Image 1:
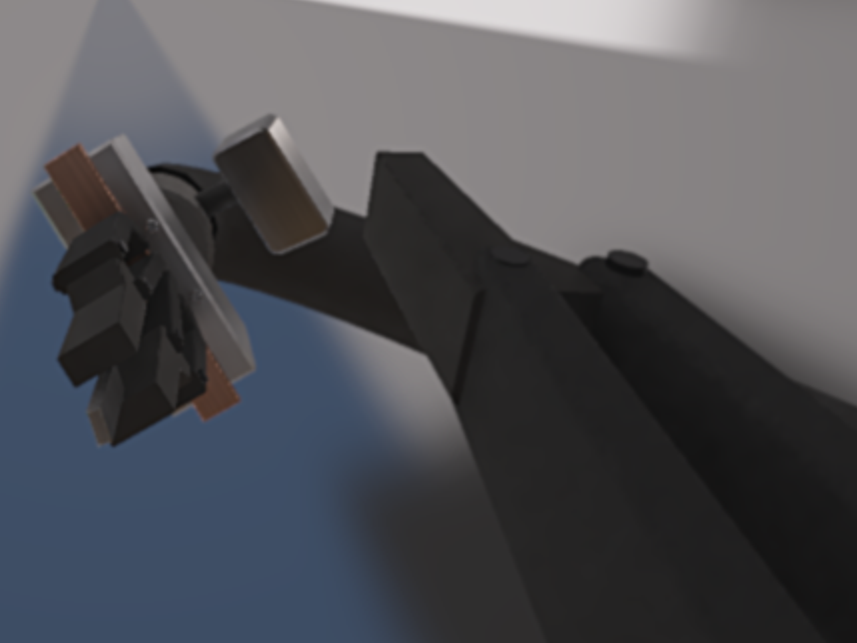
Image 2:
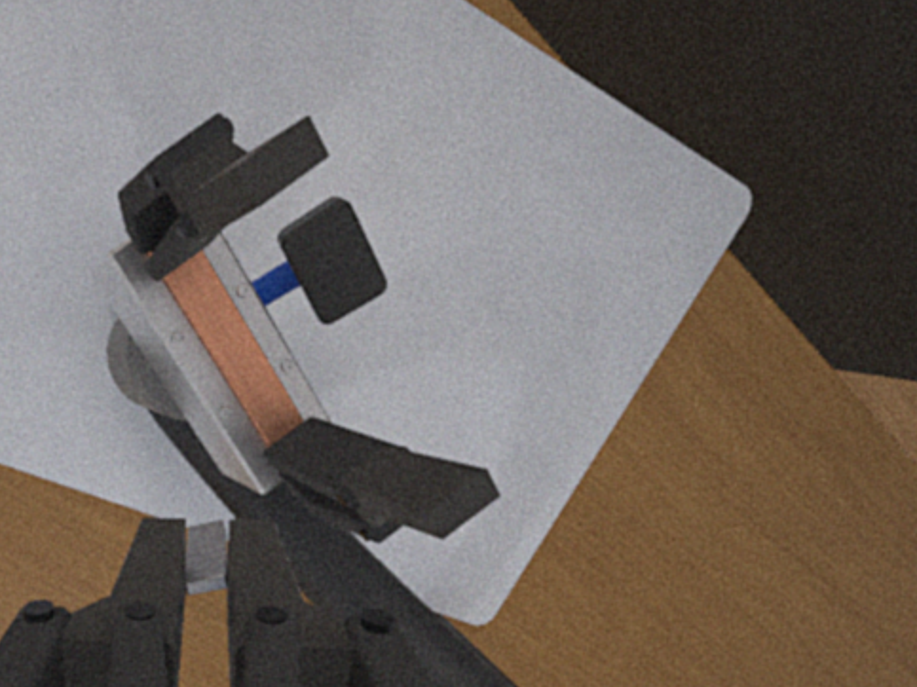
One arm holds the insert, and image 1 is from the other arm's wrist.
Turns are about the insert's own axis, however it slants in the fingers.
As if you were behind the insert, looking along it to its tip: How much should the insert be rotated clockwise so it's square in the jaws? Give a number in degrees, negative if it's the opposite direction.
14
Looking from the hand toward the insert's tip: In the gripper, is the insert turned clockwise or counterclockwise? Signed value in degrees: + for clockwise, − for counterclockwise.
-14
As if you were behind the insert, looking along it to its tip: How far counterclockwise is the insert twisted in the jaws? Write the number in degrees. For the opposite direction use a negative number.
14
